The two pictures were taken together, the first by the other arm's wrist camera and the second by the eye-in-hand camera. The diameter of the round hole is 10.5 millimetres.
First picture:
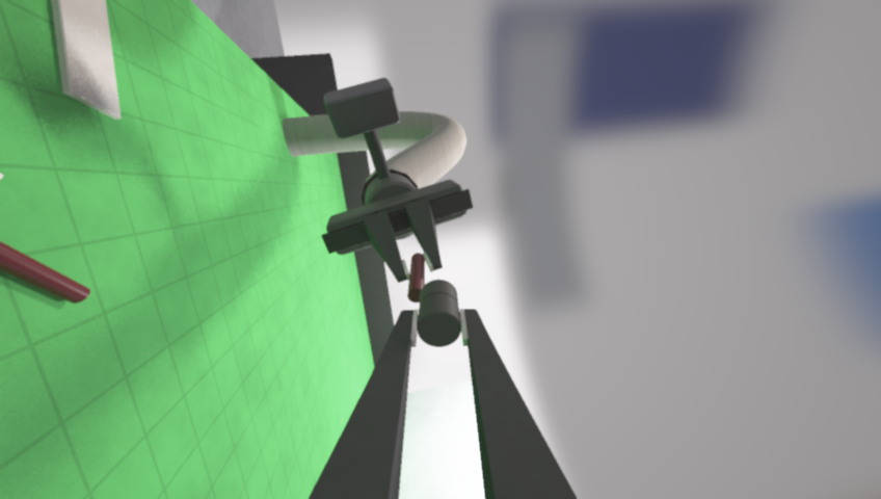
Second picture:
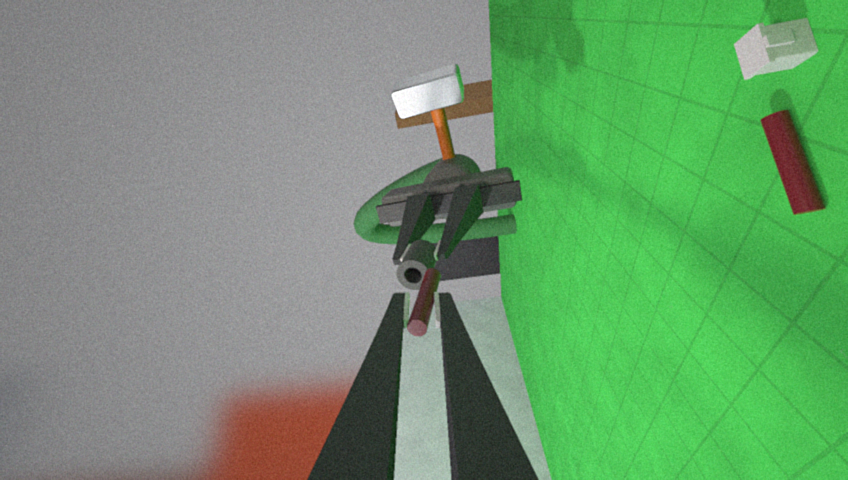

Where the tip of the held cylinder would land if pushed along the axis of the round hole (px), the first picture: [415, 296]
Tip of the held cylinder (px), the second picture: [432, 275]
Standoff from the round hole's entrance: 1.2 mm
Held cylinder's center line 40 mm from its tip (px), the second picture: [418, 321]
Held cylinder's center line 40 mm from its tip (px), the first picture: [417, 261]
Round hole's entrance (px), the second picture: [412, 275]
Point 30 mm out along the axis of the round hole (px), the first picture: [438, 268]
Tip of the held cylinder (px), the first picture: [415, 295]

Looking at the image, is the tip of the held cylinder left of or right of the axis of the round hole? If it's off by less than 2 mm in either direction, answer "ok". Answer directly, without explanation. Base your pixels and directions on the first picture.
Left

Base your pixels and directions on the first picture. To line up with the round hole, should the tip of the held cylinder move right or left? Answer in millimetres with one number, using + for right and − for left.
11.7
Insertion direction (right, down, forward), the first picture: [0.01, 0.41, -0.91]

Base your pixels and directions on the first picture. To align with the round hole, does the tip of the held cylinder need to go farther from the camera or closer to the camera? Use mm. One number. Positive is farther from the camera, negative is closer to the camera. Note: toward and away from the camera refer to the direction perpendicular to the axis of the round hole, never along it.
-1.2

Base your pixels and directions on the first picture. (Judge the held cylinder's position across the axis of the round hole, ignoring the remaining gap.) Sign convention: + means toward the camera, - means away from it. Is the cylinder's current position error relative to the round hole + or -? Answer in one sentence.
The error is -.
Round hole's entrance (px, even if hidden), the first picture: [438, 295]
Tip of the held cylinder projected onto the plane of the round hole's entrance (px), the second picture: [433, 274]

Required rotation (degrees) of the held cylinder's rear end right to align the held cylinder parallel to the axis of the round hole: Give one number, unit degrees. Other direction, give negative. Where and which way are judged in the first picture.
1

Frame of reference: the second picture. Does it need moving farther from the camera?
Yes.

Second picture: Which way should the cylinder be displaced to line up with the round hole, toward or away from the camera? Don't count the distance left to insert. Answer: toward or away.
away
